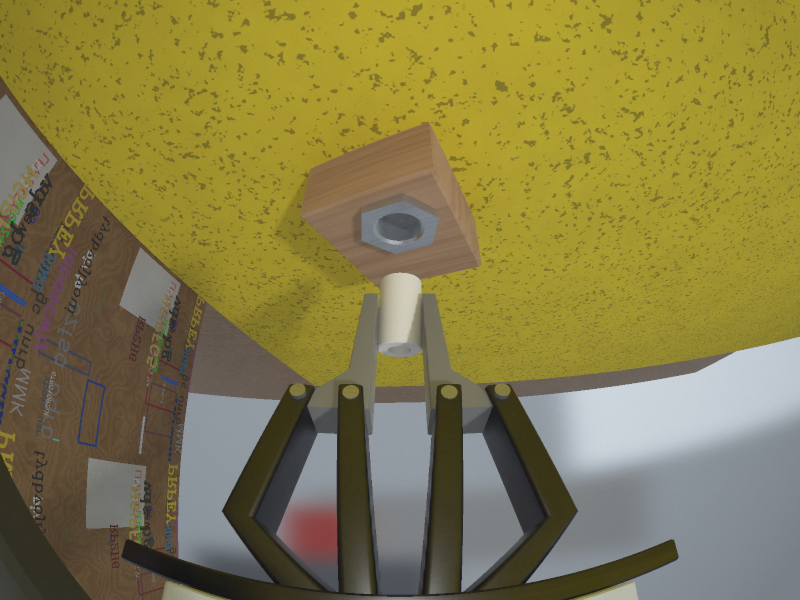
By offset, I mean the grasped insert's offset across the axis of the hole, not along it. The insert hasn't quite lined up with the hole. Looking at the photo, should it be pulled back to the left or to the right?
It should be pulled back to the left.
